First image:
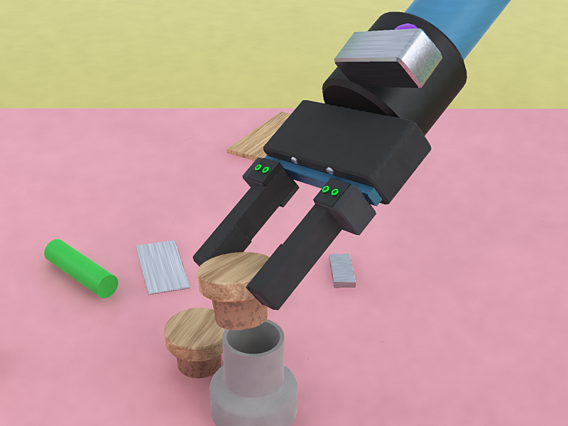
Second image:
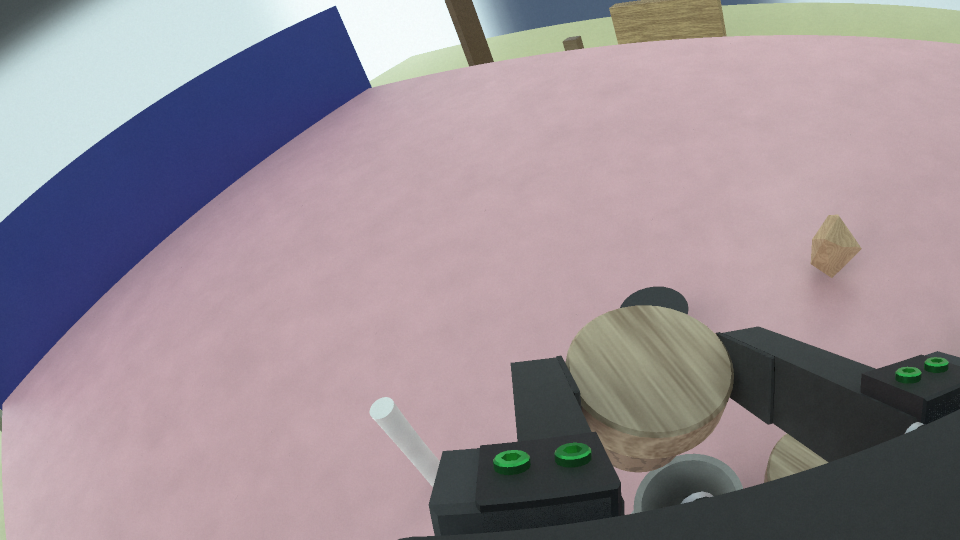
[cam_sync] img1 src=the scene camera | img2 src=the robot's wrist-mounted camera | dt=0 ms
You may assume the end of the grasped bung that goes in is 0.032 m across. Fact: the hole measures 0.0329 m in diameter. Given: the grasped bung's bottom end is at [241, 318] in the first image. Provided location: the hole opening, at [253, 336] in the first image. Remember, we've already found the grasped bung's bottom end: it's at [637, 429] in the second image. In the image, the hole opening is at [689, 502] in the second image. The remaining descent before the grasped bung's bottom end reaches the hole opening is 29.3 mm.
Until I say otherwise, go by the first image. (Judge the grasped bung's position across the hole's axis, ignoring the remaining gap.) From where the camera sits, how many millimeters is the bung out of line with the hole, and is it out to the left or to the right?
6.9 mm, to the left
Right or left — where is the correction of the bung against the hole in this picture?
Right
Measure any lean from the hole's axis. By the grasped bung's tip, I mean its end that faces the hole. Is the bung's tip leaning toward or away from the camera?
It's leaning toward the camera.
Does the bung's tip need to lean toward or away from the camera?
It needs to lean away from the camera.
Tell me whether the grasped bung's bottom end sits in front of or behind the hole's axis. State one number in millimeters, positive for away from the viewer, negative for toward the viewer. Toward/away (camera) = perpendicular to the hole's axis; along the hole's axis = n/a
-19.0
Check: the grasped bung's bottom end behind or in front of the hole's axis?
In front
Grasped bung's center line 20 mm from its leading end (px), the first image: [238, 286]
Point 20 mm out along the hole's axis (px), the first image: [253, 310]
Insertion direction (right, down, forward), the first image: [-0.01, 0.86, 0.51]
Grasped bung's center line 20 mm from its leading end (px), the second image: [645, 391]
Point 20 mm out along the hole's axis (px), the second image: [689, 476]
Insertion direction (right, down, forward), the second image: [0.31, 0.76, 0.56]
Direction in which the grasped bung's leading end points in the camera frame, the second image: [0.10, 0.78, 0.62]
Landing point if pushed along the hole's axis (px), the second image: [644, 472]
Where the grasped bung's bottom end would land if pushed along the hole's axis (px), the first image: [242, 357]
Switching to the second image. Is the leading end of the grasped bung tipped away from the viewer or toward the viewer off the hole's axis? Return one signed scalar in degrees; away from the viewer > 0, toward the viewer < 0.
0
